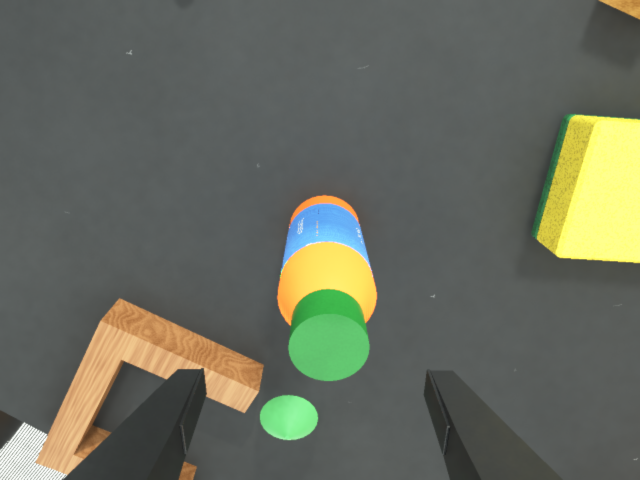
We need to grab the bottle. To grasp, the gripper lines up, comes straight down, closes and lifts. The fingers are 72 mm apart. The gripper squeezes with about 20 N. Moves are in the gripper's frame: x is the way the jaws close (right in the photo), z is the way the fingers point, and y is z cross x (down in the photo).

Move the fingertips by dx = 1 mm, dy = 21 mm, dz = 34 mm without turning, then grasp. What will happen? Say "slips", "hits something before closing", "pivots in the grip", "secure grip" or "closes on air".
closes on air

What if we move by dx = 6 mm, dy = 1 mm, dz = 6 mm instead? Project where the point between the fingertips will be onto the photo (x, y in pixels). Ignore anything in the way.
(334, 371)

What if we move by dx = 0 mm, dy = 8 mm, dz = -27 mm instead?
(314, 469)
